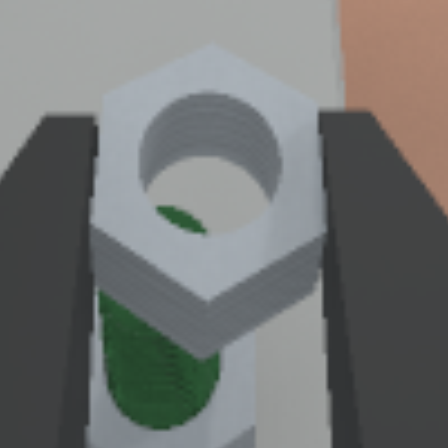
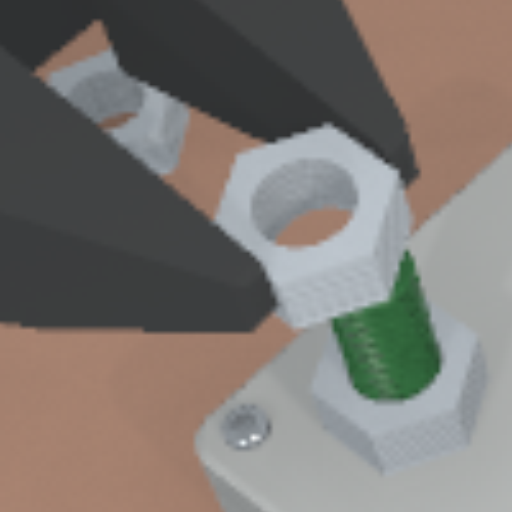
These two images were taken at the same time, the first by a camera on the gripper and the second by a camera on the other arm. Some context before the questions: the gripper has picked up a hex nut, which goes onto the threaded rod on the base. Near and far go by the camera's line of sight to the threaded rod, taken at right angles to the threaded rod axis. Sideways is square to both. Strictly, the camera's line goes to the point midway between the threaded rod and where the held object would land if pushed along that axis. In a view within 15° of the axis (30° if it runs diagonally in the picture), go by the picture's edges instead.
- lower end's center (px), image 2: (323, 251)
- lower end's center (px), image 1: (204, 223)
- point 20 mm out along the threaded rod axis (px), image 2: (324, 144)
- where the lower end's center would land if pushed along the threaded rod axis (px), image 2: (337, 293)
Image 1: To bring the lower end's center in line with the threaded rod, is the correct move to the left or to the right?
left
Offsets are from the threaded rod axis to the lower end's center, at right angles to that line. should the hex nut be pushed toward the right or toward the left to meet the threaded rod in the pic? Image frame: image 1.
toward the left
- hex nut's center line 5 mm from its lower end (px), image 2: (312, 223)
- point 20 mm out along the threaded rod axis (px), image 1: (149, 128)
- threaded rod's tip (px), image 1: (157, 266)
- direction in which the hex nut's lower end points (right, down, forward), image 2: [0.06, 0.56, 0.82]
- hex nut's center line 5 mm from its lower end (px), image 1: (207, 186)
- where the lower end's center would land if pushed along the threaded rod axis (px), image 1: (205, 268)
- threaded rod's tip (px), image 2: (364, 269)
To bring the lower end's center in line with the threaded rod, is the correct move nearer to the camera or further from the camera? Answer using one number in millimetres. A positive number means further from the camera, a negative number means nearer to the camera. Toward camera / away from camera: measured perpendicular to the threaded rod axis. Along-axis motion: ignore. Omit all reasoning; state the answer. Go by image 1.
0.4
